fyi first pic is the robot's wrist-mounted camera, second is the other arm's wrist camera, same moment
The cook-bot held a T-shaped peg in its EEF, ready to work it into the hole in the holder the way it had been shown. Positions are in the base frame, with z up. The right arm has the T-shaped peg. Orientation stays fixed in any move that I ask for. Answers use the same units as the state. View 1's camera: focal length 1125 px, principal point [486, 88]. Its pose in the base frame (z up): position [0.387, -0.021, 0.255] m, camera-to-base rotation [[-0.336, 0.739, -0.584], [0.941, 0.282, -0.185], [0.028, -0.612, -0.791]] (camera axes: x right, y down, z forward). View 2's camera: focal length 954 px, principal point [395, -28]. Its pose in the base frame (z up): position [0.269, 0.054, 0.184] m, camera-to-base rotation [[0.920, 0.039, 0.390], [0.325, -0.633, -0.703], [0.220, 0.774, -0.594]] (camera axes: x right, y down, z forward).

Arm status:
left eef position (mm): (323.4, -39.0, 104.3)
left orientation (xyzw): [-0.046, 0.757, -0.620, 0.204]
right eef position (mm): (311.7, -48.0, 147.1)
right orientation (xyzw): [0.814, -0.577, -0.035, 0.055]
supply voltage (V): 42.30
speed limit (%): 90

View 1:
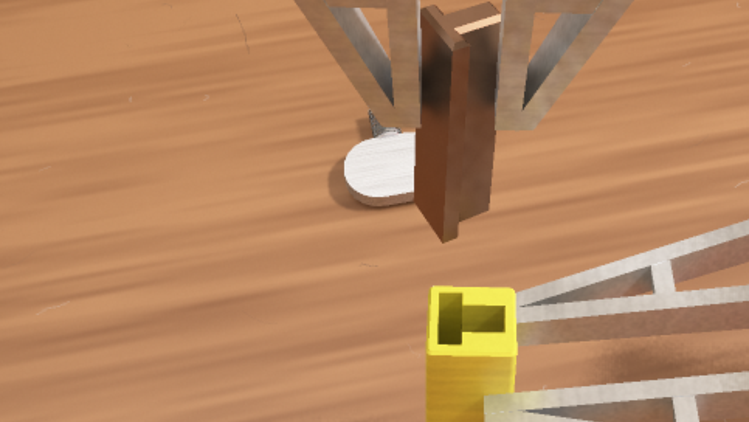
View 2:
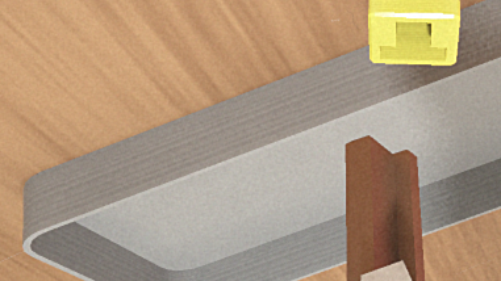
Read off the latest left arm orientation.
[-0.046, 0.757, -0.620, 0.204]
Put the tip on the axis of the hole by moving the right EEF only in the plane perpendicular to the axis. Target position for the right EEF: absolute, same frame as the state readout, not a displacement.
(315.1, -44.0, 148.2)
